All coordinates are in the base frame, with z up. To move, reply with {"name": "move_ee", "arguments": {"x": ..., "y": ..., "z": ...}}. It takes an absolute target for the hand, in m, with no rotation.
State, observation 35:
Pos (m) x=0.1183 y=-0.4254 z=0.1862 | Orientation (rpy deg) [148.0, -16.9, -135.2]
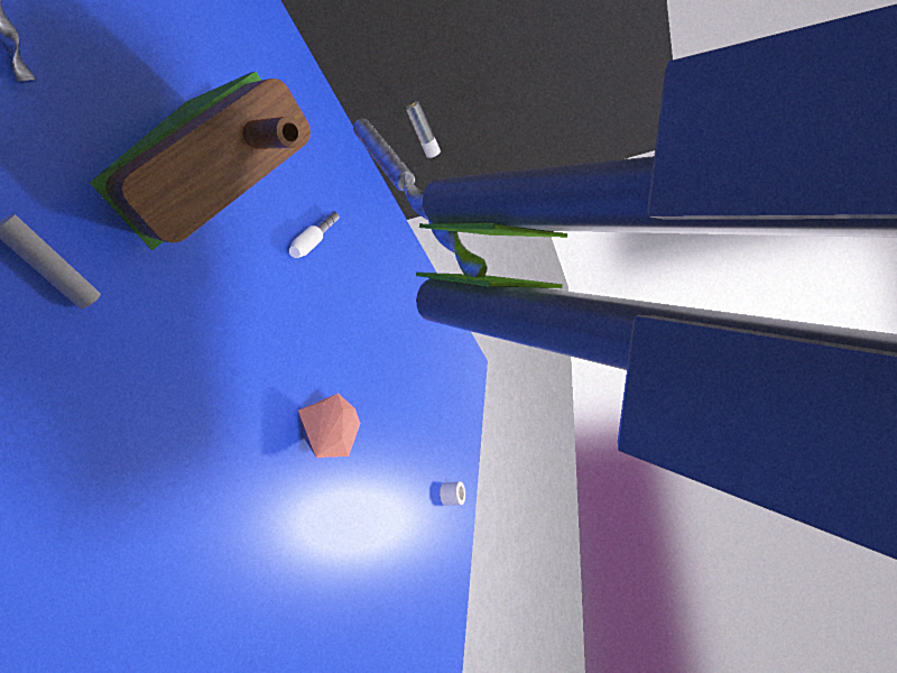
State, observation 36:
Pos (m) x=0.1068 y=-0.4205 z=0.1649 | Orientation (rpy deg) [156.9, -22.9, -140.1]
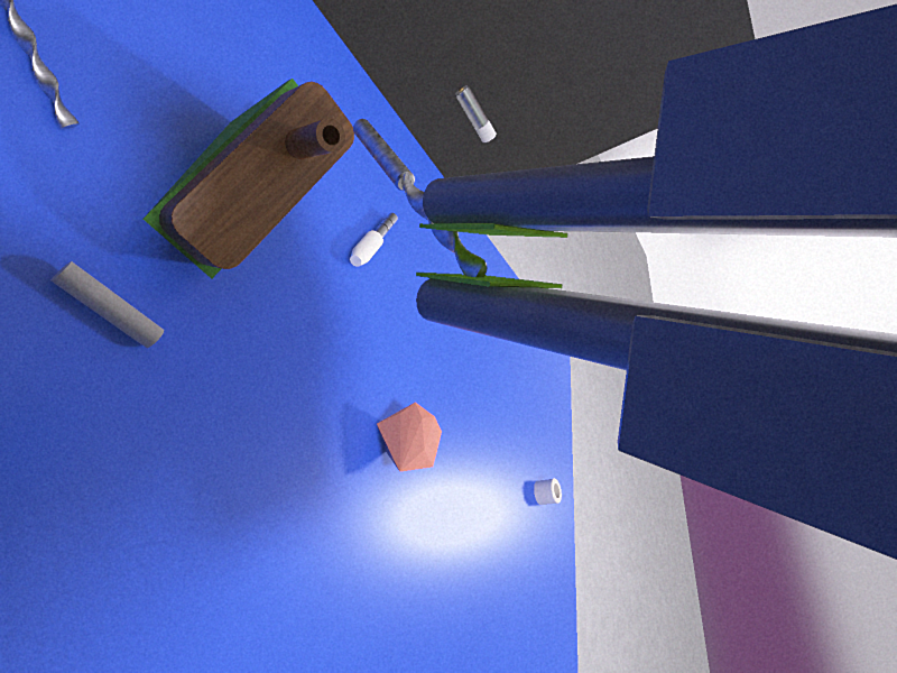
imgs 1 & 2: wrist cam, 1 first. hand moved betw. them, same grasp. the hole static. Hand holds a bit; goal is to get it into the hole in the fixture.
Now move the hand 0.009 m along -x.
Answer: {"name": "move_ee", "arguments": {"x": 0.0978, "y": -0.4205, "z": 0.1649}}
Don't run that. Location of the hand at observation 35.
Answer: x=0.1183 y=-0.4254 z=0.1862
